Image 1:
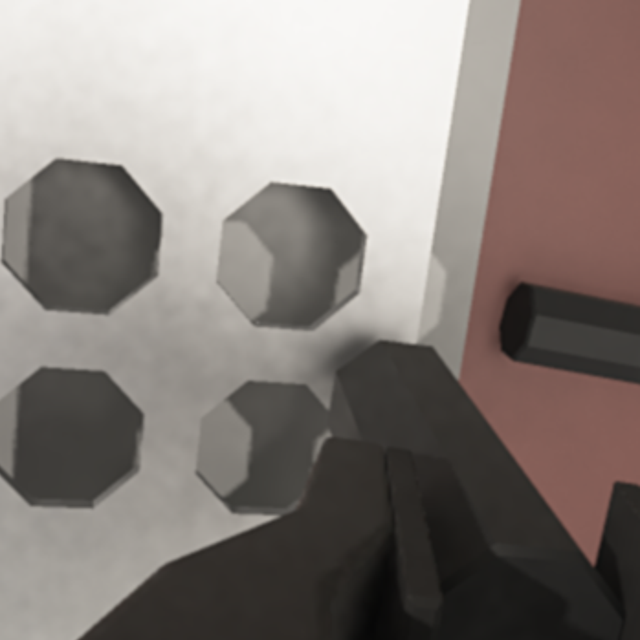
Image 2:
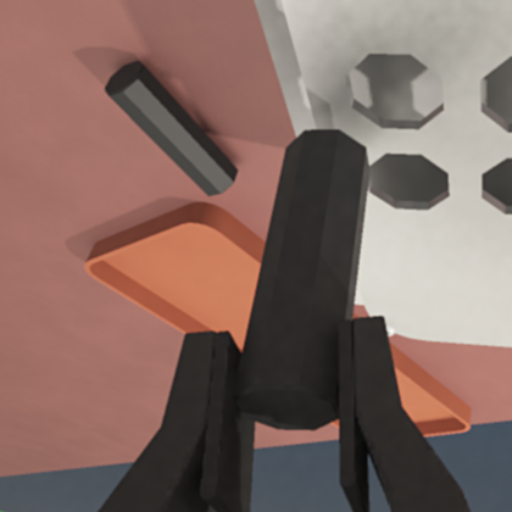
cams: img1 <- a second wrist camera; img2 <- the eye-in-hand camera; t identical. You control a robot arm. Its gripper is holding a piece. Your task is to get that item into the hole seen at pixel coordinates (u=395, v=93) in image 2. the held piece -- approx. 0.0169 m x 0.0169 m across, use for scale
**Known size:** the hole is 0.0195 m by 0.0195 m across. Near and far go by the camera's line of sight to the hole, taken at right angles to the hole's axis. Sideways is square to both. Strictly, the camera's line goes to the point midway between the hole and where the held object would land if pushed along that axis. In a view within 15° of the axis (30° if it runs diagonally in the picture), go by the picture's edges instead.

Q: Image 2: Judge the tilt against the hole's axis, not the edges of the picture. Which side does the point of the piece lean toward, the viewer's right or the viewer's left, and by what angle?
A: The viewer's left, 4°
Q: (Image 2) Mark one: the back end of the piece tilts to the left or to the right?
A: right
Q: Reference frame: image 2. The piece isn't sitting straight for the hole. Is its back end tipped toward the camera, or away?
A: Toward
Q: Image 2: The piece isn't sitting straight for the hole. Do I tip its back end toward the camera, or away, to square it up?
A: Away
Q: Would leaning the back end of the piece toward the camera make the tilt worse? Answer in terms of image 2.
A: Yes
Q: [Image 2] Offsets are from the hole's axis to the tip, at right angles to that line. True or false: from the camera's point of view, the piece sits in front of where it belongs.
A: False
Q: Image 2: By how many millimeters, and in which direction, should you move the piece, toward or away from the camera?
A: 14 mm toward the camera
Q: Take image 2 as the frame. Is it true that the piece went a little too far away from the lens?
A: Yes
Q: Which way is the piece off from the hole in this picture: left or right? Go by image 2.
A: left
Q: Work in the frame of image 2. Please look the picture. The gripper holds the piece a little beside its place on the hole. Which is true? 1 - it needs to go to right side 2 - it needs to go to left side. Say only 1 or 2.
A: 1
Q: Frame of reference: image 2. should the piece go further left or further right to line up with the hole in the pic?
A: further right
